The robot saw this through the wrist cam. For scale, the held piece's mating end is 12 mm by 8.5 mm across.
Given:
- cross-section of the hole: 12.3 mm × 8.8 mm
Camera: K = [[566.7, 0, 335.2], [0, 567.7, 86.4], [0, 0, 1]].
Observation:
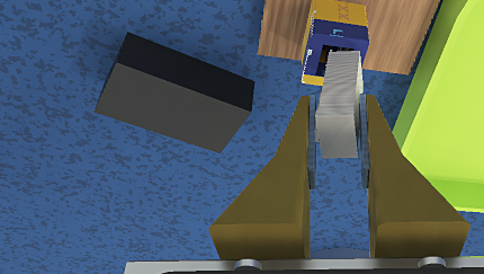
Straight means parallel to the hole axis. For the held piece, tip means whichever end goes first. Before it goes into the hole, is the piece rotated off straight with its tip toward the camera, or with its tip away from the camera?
It's rotated with its tip away from the camera.
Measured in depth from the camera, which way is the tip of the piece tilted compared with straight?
Away from the camera
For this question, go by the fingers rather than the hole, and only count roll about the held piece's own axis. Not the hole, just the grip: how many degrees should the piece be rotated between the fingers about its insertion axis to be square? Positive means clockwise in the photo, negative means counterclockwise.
5°
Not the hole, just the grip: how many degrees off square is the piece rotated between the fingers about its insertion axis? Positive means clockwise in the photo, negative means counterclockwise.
-5°
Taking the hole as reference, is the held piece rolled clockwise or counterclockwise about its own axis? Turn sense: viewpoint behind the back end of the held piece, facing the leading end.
counterclockwise
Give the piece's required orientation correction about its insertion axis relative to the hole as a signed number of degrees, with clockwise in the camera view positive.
18°
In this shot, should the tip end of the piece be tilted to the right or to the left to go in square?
It should be tilted to the left.
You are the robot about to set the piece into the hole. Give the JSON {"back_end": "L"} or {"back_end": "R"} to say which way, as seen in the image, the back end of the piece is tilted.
{"back_end": "L"}
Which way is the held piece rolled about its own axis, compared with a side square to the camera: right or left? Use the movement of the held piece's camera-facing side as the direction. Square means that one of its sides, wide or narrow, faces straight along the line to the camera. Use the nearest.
left
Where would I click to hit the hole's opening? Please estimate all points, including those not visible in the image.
(334, 62)
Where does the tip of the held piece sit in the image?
(346, 68)
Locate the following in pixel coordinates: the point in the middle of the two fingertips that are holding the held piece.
(337, 104)
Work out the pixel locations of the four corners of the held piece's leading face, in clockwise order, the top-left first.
(329, 51), (360, 50), (363, 85), (333, 86)
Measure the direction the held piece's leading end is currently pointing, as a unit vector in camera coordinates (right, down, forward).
[0.09, -0.59, 0.80]
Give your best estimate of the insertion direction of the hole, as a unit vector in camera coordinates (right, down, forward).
[-0.02, -0.72, 0.70]
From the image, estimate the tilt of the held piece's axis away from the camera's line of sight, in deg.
34°
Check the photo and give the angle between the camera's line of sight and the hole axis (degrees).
43°
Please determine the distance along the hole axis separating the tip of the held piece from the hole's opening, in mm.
2.2 mm
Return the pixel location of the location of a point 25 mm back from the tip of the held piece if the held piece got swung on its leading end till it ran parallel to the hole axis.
(350, 138)
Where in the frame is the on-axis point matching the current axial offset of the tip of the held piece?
(334, 68)
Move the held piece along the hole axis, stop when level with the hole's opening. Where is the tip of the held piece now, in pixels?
(346, 63)
